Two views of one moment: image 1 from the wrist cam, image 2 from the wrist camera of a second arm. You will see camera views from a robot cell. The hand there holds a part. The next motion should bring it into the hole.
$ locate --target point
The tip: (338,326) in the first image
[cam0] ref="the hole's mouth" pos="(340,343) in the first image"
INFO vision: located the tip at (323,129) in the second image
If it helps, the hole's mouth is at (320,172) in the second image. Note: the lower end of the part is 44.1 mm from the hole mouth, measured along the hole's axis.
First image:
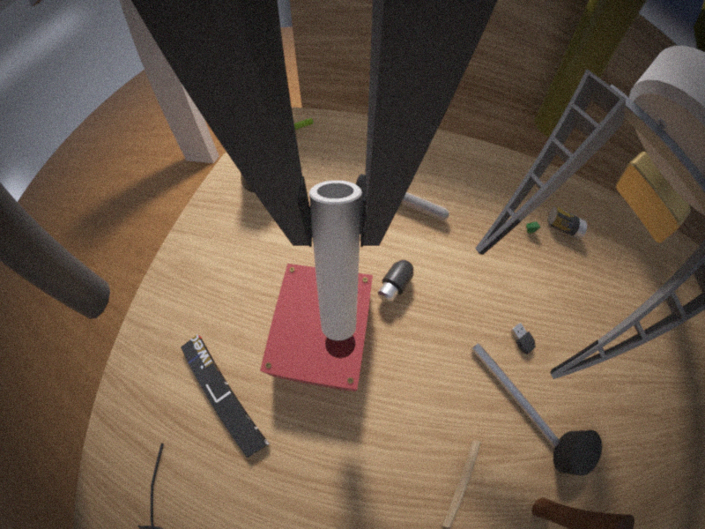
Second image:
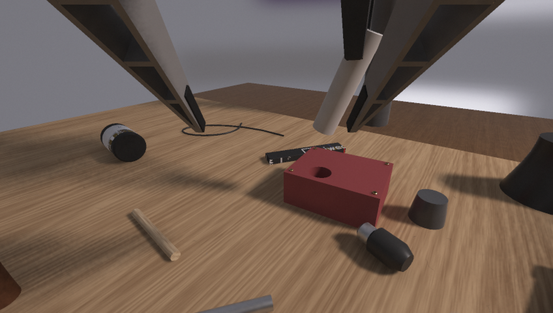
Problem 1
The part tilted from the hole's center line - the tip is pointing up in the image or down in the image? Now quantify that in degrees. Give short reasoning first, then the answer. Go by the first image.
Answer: Tip at (338,326)
50 mm back along its center line: (336,257)
If it were straight, that would be at (333,291)
The difference has a component of 37.2 px up in the image
At about 2.11 px/mm, that's 37.2 / 2.11 = 17.6 mm
Its upper end leans asin(17.6 / 50) = 21° that way, so its tip points down in the image
=> down, 21 deg

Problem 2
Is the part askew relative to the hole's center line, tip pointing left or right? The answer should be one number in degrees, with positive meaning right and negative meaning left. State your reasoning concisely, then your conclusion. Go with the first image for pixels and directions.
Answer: Tip at (338,326)
50 mm back along its center line: (336,257)
If it were straight, that would be at (333,291)
The difference has a component of 1.4 px right
At about 2.35 px/mm, that's 1.4 / 2.35 = 0.6 mm
Its upper end leans asin(0.6 / 50) = 1° that way, so its tip points left
=> -1

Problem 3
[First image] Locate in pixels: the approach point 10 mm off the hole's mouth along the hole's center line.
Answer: (339,340)

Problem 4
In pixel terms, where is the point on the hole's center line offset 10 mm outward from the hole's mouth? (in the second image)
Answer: (320,162)

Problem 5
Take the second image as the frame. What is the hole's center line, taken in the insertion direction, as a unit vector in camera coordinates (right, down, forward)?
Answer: [0.02, 0.91, 0.42]

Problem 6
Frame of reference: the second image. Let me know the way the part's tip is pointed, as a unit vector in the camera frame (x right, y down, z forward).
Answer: [-0.30, 0.79, 0.53]

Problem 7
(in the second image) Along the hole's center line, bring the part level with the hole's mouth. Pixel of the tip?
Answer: (320,172)

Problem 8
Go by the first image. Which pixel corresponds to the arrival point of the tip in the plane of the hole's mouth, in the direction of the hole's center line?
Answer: (341,343)
